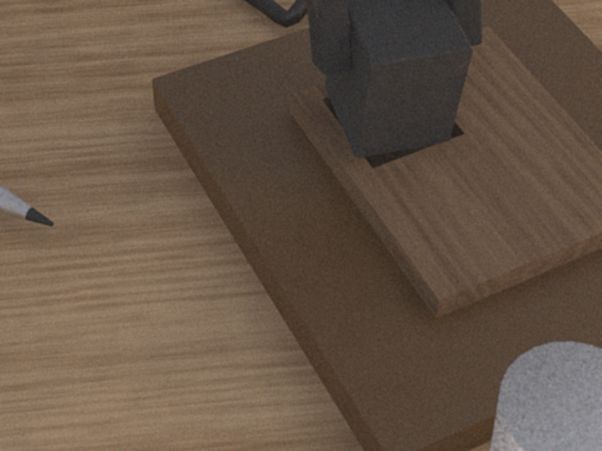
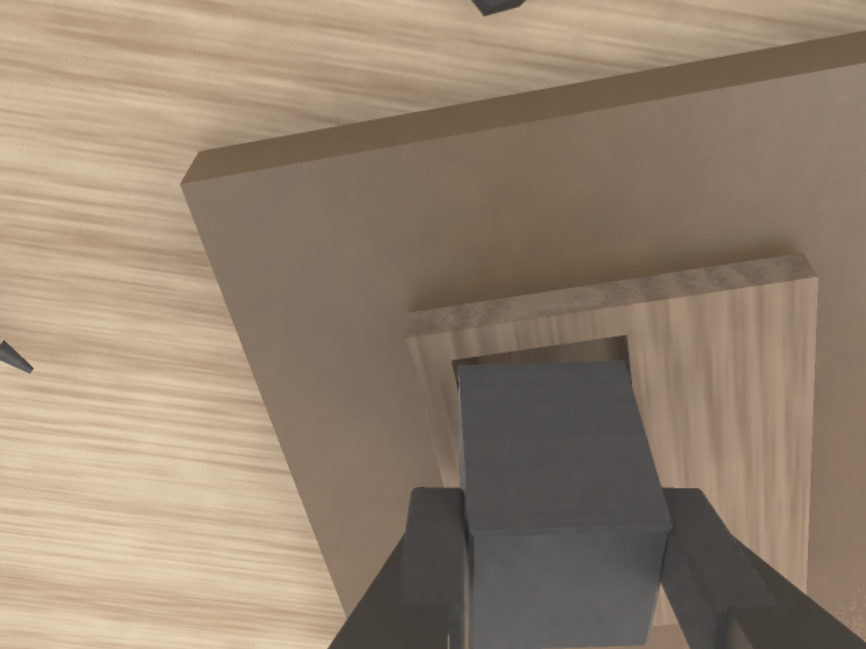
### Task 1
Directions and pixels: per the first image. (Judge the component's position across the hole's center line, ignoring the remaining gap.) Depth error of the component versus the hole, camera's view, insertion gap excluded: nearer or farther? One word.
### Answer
nearer
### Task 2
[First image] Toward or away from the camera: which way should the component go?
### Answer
Away from the camera
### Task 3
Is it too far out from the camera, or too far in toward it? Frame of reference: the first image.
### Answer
Too far in toward the camera, 1.3 mm.
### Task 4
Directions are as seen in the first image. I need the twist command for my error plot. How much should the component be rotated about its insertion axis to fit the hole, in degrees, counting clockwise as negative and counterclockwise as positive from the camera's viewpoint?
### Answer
10.0°
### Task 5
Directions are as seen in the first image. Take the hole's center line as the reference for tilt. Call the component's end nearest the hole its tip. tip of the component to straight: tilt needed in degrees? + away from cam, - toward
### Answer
-1.6°
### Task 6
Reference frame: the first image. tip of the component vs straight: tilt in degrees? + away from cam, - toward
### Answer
+1.6°
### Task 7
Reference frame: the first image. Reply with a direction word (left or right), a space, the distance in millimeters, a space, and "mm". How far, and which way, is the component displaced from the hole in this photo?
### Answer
left 2.1 mm
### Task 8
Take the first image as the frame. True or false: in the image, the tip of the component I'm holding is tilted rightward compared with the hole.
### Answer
False
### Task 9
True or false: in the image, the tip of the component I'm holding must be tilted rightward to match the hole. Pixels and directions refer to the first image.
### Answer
True
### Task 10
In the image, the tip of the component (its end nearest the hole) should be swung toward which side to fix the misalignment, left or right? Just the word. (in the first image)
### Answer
right
